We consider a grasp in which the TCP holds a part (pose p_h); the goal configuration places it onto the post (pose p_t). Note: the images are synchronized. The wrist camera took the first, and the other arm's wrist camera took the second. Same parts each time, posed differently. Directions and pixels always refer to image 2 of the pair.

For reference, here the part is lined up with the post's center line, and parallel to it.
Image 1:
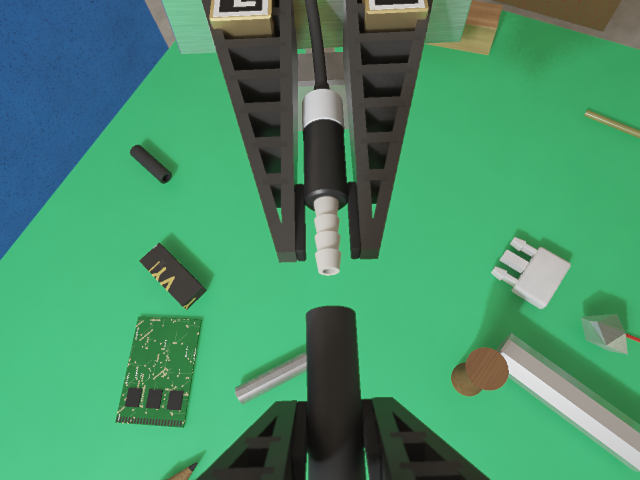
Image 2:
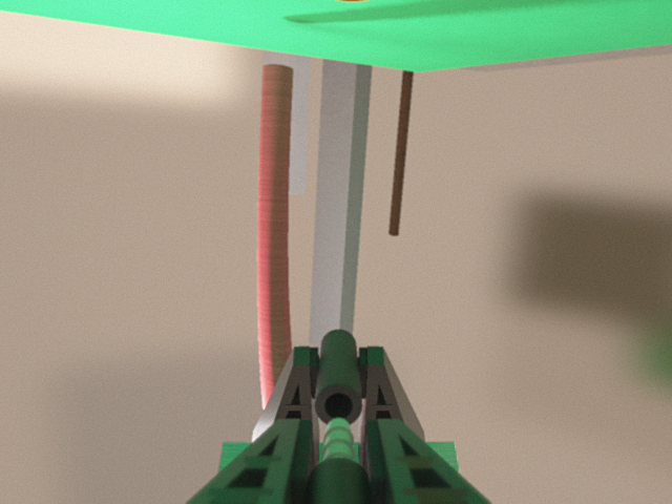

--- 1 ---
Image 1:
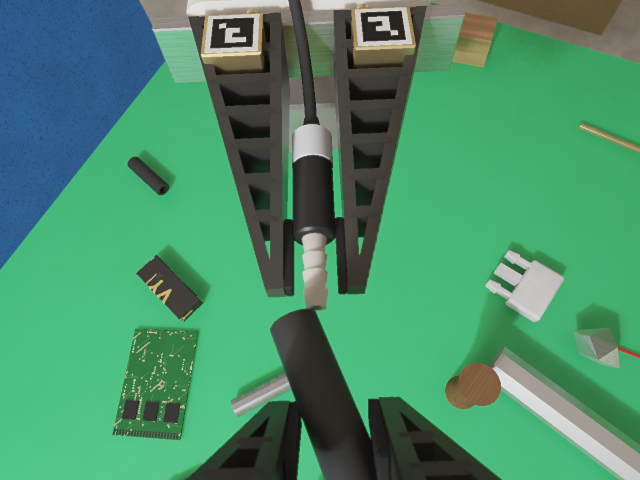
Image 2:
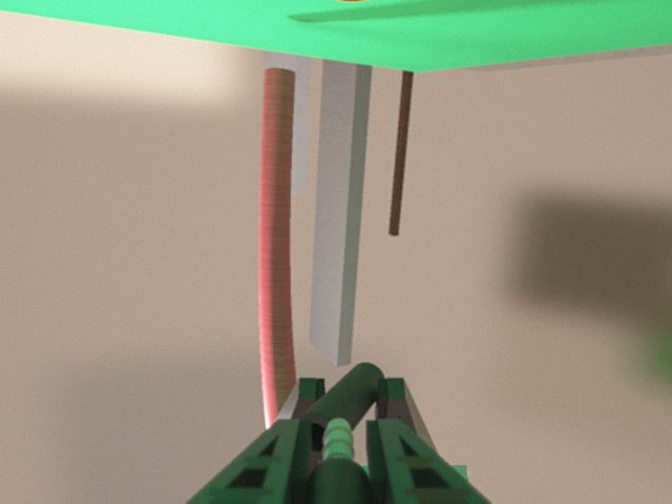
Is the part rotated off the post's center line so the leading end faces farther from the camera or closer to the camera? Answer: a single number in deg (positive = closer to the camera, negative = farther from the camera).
4
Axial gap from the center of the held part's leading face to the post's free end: 4.3 mm

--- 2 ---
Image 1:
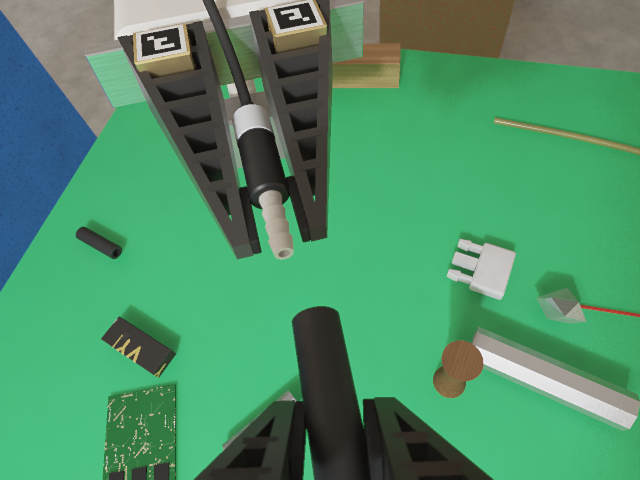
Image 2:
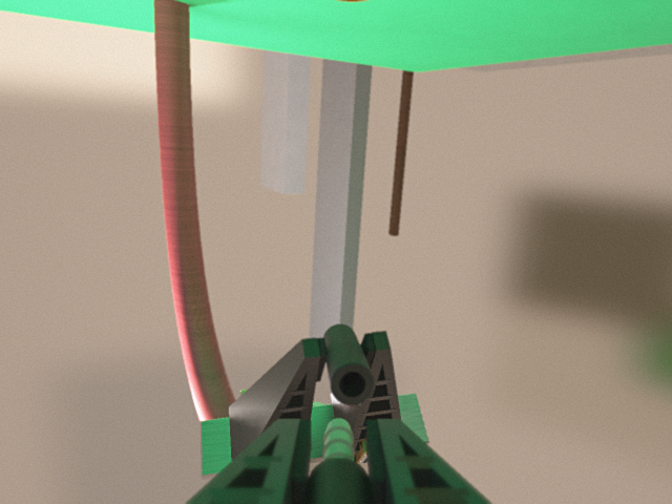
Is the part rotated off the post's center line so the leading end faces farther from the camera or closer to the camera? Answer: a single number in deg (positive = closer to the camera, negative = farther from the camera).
4
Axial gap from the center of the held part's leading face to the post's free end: 18.3 mm
